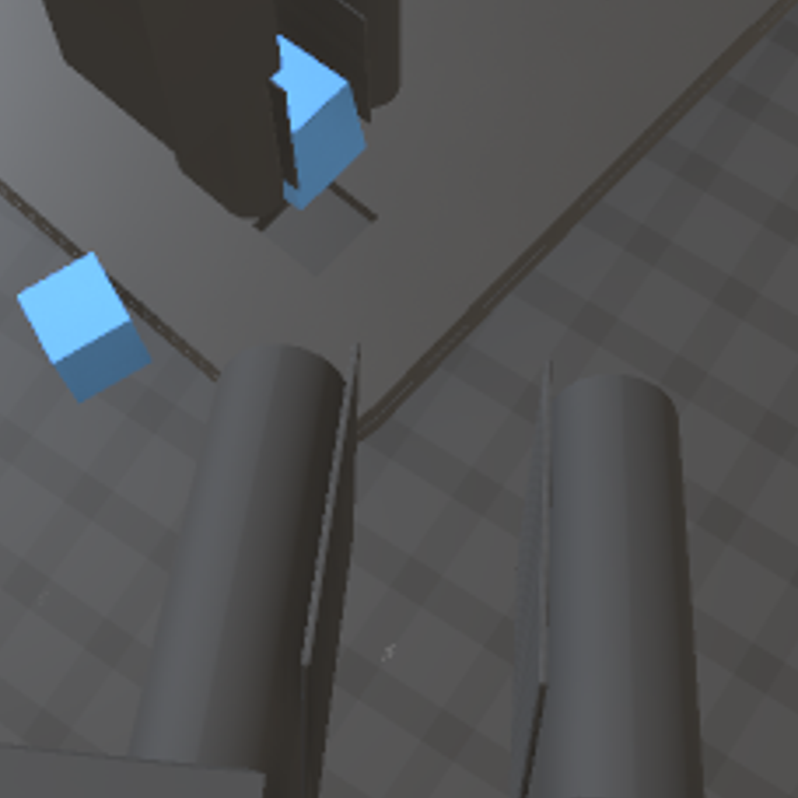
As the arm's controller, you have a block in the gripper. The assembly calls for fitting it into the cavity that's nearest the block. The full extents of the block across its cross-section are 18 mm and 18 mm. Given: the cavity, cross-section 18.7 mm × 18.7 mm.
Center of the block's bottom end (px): (301, 155)
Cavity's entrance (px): (315, 220)
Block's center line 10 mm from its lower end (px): (291, 127)
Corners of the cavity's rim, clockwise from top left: (252, 225), (314, 166), (378, 216), (316, 277)
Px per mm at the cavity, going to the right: 4.8
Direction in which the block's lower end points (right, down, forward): [0.06, 0.30, 0.95]
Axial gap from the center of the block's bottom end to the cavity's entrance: 27.7 mm
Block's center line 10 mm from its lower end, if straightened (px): (295, 128)
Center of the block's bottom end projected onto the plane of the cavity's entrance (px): (314, 220)
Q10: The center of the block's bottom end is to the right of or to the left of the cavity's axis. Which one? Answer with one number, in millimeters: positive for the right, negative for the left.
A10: -0.1
